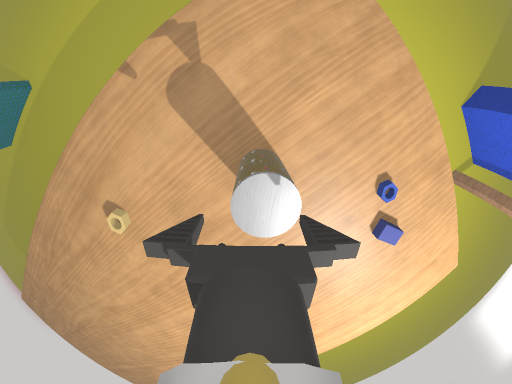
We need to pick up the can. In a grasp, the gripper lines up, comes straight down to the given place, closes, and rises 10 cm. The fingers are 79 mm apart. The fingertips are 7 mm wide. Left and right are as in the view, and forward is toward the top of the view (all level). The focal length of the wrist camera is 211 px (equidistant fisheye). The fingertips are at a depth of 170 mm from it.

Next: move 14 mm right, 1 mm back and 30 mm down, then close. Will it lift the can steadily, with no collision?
Yes

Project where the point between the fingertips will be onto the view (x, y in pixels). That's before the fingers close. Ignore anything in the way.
[266, 204]

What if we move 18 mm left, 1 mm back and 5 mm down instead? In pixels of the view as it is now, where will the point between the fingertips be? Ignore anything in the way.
[229, 217]

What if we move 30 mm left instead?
[214, 218]
